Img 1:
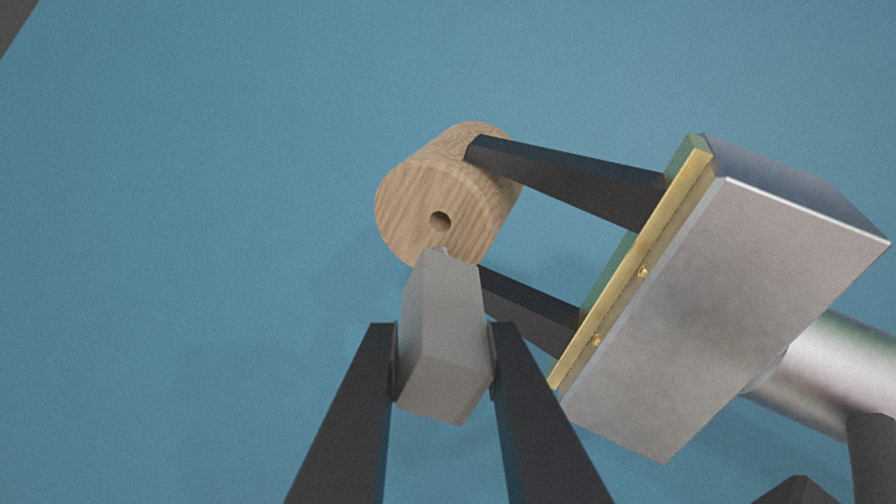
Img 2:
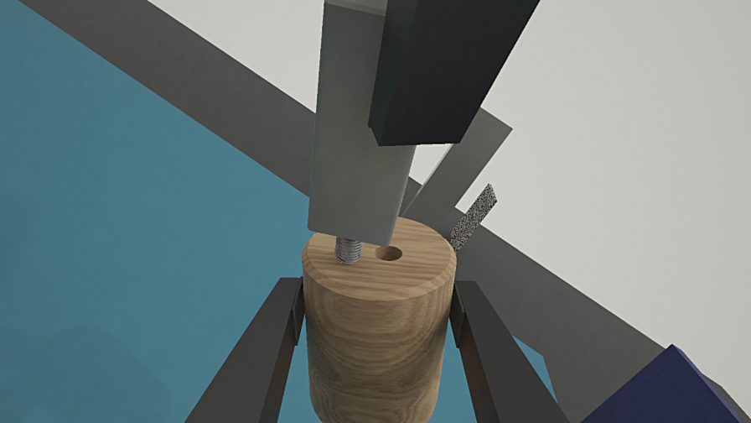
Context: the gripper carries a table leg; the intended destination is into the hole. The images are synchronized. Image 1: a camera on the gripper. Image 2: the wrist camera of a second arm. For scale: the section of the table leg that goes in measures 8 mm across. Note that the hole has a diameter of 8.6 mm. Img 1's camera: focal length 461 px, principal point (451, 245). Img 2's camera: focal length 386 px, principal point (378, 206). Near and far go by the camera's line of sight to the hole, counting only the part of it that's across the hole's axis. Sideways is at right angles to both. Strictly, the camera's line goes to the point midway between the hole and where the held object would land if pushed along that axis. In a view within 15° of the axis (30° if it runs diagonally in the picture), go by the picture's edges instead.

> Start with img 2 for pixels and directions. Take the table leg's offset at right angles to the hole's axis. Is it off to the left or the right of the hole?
left
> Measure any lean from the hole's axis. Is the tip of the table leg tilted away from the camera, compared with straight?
Yes
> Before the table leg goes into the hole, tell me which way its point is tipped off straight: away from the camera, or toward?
Away
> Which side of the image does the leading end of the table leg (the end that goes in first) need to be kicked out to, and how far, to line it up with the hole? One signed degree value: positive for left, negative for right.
-7°
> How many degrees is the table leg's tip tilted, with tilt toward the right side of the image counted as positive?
-7°
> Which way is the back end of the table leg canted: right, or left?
It's canted right.
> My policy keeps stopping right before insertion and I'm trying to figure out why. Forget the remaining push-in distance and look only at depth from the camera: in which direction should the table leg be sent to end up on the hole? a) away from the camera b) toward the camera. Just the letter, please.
a
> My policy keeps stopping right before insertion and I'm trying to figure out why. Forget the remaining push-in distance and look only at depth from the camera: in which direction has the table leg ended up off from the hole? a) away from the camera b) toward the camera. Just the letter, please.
b
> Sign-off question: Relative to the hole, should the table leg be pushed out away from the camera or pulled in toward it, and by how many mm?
Out away from the camera, 4 mm
